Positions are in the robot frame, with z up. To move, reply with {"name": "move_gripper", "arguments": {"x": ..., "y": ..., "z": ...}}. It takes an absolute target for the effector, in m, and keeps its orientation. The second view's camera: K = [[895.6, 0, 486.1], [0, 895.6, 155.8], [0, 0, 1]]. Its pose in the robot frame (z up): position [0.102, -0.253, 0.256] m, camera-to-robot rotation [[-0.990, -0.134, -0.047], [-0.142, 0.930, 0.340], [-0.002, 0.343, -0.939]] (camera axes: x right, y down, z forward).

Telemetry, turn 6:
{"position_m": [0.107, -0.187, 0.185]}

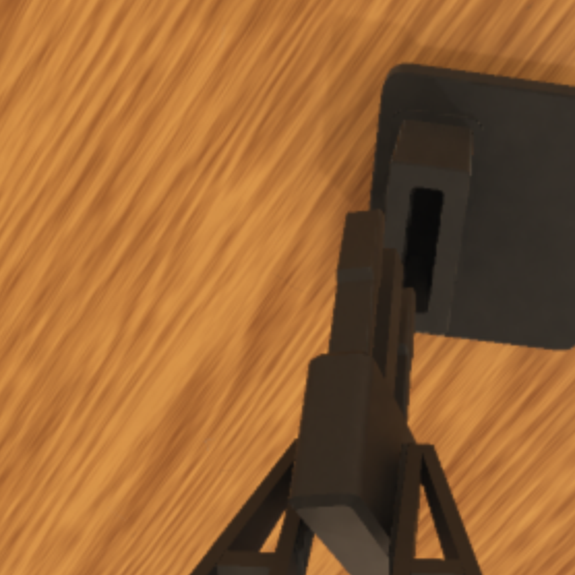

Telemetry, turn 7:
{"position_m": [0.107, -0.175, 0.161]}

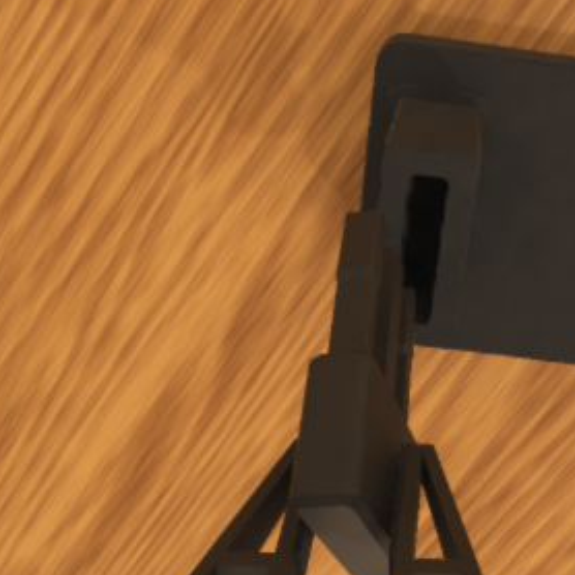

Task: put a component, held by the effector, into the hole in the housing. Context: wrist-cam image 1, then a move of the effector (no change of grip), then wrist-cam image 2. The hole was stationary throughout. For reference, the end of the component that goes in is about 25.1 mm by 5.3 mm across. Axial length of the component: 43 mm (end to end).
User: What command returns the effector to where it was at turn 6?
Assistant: {"name": "move_gripper", "arguments": {"x": 0.107, "y": -0.187, "z": 0.185}}
